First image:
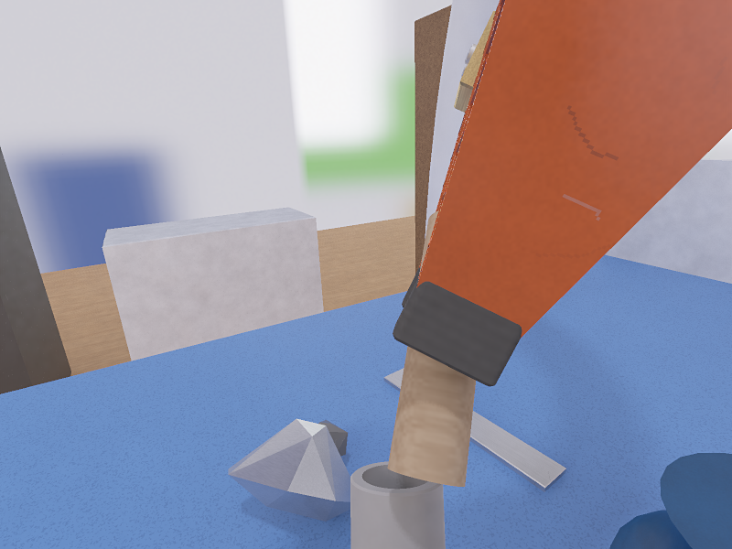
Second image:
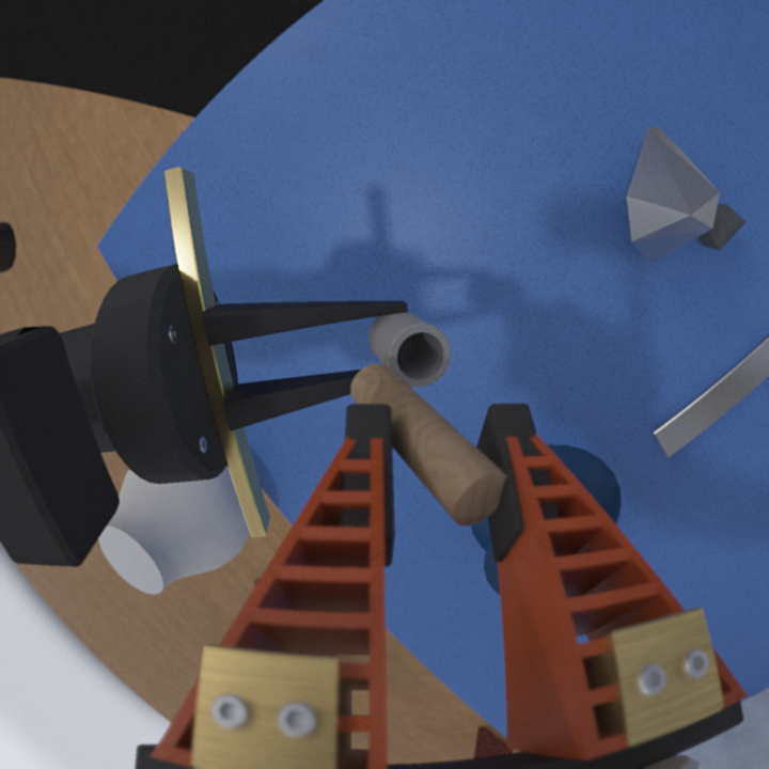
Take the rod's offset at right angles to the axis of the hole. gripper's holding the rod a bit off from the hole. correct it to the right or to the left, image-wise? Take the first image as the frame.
to the left
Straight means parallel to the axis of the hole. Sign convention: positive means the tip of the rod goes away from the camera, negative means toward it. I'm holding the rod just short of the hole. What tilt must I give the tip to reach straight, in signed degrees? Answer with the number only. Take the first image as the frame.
14
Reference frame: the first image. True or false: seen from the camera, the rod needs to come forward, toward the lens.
False
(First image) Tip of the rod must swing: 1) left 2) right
2
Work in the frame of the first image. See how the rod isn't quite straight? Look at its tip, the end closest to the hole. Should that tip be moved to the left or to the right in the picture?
Right
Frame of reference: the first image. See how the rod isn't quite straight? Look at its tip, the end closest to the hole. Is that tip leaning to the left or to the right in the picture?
Left
